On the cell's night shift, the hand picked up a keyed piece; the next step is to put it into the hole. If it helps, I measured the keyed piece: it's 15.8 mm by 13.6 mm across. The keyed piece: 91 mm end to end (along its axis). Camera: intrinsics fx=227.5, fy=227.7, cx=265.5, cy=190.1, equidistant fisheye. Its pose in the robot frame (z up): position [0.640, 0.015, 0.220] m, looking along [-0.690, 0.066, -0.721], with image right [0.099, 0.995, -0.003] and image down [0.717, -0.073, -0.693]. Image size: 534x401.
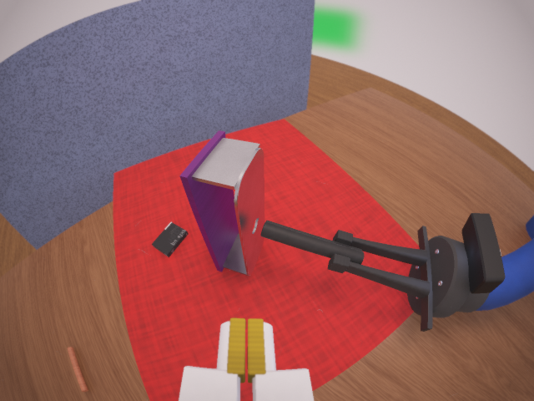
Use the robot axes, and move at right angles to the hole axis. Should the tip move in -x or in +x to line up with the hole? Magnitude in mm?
-x, 3.1 mm
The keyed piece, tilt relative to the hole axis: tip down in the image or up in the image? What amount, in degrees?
Up, 3.6°
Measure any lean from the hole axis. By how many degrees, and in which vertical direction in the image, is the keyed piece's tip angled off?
3.6° up
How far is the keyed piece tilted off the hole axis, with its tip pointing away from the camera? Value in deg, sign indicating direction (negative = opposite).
-5.0
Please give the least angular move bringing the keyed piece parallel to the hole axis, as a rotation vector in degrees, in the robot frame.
[6, -2, 0]
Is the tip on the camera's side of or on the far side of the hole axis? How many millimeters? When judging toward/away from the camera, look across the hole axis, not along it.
Can't tell exactly from this view: probably between 12.0 mm to the camera's side and 5.0 mm to the far side. A closer look or another angle would help.
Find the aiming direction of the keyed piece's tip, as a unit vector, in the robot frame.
[-0.40, -0.91, 0.11]
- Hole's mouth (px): (255, 226)
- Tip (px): (263, 228)
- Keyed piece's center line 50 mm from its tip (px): (318, 246)
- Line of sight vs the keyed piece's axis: 84.3°
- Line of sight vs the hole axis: 77.1°
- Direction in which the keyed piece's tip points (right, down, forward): [-0.94, -0.30, 0.14]
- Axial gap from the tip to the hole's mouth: 8.8 mm
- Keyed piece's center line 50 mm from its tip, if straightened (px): (319, 243)
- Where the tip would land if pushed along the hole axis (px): (253, 226)
